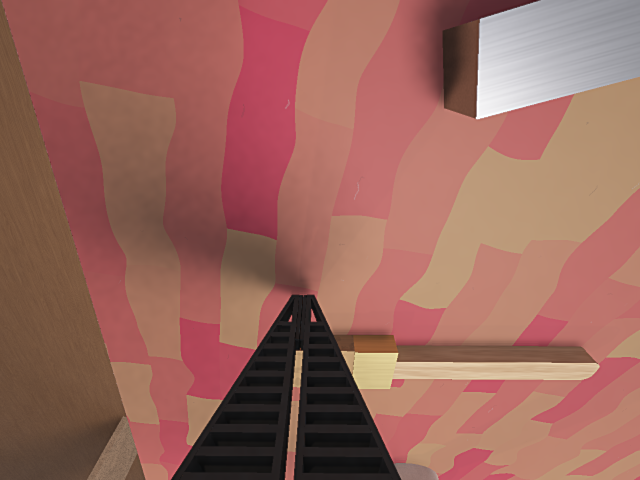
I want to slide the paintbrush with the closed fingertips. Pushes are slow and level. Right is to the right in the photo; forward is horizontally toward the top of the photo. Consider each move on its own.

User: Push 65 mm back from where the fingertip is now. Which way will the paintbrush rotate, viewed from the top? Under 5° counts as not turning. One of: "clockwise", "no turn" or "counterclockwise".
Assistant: counterclockwise

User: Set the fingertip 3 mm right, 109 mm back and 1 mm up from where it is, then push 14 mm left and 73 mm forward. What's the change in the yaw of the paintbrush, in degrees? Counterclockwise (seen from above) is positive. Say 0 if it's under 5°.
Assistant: -20

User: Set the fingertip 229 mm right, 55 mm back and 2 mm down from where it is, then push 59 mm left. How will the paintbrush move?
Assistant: It slides along with almost no turn.

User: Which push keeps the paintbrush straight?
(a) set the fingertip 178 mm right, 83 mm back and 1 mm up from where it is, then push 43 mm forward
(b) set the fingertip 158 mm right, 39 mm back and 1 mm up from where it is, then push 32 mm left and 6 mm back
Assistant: (b)

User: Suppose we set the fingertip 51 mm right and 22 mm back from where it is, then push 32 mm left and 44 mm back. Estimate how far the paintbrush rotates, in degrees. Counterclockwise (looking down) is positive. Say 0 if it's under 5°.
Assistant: 17

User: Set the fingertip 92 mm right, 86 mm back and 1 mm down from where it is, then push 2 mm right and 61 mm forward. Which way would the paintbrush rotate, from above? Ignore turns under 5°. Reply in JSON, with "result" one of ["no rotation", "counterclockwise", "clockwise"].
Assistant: {"result": "counterclockwise"}

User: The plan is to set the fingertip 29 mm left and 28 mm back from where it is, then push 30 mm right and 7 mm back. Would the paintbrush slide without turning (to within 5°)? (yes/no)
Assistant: yes

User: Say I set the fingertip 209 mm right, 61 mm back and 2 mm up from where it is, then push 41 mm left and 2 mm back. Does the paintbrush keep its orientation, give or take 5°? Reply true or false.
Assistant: true

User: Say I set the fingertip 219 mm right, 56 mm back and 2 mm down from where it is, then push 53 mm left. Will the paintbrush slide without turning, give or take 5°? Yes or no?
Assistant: Yes

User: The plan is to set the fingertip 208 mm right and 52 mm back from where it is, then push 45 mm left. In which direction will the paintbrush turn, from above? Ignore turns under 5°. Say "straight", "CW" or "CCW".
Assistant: straight
